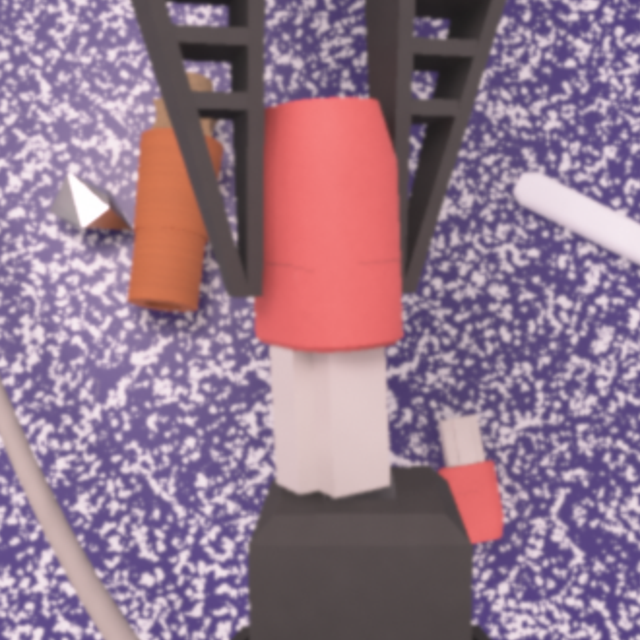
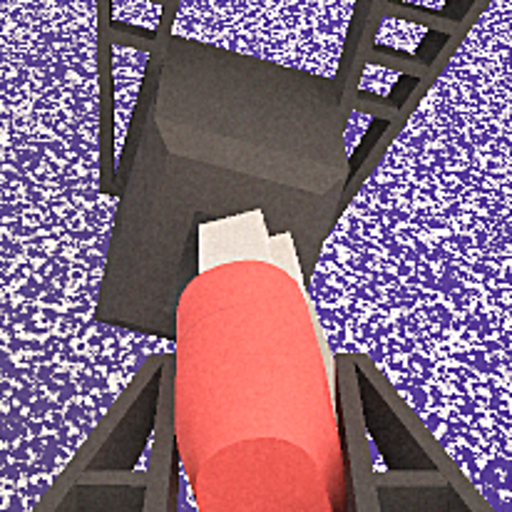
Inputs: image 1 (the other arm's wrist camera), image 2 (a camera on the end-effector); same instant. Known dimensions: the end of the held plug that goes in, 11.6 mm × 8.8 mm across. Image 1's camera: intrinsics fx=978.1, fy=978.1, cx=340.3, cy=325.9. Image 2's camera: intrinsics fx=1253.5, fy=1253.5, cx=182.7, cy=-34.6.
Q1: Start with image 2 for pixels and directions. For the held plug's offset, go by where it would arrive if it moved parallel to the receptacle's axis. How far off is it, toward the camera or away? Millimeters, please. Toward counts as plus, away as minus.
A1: +1 mm
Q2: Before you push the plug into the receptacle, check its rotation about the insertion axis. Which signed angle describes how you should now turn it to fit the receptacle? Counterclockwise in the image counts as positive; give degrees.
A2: -32°
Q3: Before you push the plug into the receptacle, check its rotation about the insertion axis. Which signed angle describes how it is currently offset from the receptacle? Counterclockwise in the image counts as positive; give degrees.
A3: +32°
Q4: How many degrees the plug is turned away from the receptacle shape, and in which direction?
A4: 32° counterclockwise
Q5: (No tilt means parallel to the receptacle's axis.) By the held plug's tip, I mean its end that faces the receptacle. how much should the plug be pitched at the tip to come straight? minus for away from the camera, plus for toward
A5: +2°
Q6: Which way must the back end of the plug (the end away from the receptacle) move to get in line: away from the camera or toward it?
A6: Away from the camera
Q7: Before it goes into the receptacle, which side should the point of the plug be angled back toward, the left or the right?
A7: It should be angled back toward the right.
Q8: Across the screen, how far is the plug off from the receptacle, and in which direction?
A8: 3 mm to the right
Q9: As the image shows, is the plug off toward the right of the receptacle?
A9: Yes
